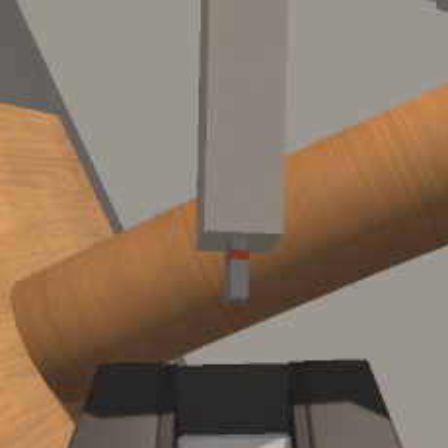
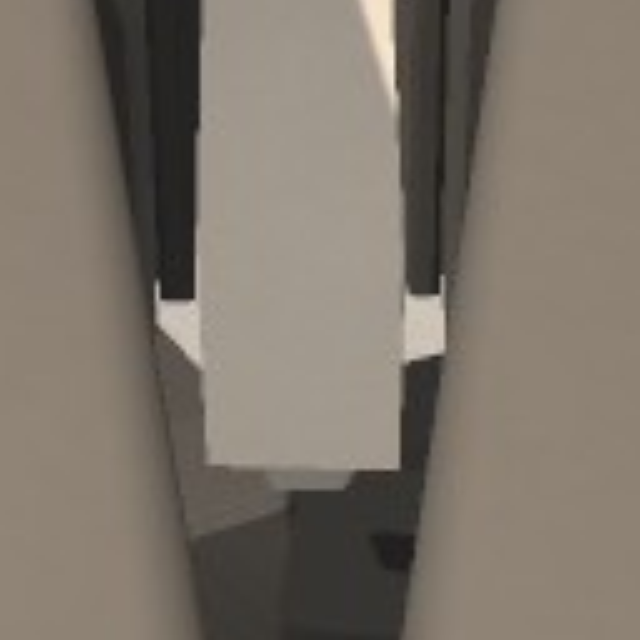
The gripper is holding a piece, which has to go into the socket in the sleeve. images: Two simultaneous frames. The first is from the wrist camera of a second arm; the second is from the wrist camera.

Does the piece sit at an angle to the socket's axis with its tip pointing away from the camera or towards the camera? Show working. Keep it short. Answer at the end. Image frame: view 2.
If it were straight, the piece would be seen about 39° from end-on
It's seen about 36° from end-on
Its rear end leans 39 - 36 = 3° towards the camera, so its tip points away from the camera
Answer: away

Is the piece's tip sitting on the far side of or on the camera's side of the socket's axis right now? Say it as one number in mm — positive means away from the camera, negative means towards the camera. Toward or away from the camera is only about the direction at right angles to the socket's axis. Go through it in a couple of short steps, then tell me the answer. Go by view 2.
View 2: tip at [308, 476], socket at [424, 554]
View 1: tip at [236, 301], socket at [231, 370]
Let g be the gap along the axis, d the offset away from view 2's camera, and s the offset to the right in view 2
s ≈ -6.0 mm
In view 2 it looks 3.7 mm out along the axis: 0.61 g + 0.8 d + 0.02 s = 3.7
In view 1 it looks 6.4 mm out along the axis: 1.0 g + 0.01 d - 0.08 s = 6.4
Solving: g = 5.9 mm, d = 0.3 mm
Answer: +0.3

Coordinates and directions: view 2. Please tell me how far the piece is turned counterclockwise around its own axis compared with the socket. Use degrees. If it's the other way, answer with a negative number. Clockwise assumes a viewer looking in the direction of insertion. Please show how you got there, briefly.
Across its tip, its midline runs from [257, 474] to [358, 477]
Matched to the socket, that would run from [258, 470] to [358, 482]
So it's rolled about 6° counterclockwise
Answer: +6
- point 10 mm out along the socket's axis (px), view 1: [229, 268]
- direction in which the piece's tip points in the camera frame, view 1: [-0.02, 1.00, 0.00]
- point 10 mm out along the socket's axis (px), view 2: [427, 428]
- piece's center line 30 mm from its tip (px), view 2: [300, 66]
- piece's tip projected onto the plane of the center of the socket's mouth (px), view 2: [309, 549]
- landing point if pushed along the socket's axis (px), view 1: [237, 364]

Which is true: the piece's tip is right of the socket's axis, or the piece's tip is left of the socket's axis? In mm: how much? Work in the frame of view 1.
right, 0.6 mm

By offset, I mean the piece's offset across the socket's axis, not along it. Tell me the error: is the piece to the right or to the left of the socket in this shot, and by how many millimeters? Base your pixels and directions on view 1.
To the right, 0.6 millimeters
